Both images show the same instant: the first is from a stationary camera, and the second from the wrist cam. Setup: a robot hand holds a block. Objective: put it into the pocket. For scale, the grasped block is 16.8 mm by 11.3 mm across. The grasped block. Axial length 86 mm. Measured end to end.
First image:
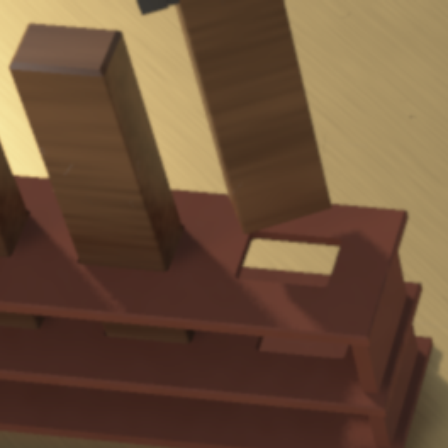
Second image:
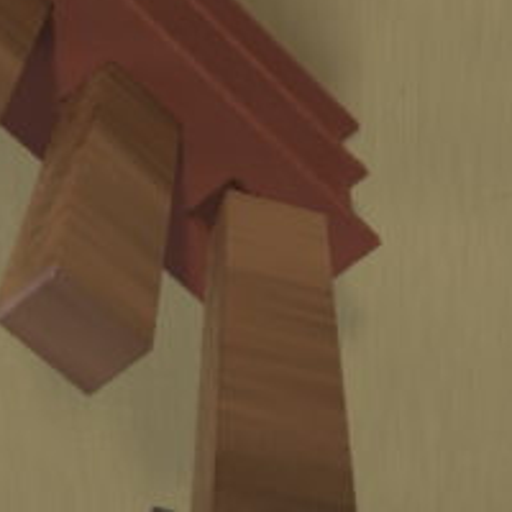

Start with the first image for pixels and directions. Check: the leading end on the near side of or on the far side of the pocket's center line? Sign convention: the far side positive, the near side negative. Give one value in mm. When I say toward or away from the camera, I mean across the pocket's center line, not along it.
6.7
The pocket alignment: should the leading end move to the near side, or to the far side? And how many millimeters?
6.7 mm to the near side
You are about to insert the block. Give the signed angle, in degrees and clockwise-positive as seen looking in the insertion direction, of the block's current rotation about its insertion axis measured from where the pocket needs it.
-30°
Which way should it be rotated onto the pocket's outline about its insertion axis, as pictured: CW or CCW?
CW
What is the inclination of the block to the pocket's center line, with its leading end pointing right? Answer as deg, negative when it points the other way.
0
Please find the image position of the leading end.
(280, 203)
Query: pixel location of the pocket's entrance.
(288, 258)
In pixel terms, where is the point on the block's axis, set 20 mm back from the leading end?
(260, 125)
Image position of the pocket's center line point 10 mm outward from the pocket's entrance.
(278, 221)
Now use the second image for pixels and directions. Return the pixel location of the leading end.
(266, 226)
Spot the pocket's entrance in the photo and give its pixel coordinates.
(244, 226)
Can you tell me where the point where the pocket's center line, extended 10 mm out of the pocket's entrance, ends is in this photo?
(244, 265)
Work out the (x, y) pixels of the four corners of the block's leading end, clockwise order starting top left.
(230, 189), (321, 214), (302, 262), (212, 239)
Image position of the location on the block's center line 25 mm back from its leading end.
(268, 341)
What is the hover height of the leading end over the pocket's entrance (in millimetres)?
7.5
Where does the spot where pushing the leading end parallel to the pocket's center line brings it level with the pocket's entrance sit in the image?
(266, 198)
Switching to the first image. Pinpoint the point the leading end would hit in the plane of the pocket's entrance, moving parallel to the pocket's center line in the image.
(287, 231)
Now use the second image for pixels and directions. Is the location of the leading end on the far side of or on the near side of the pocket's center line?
near side
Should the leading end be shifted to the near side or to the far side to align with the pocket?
far side
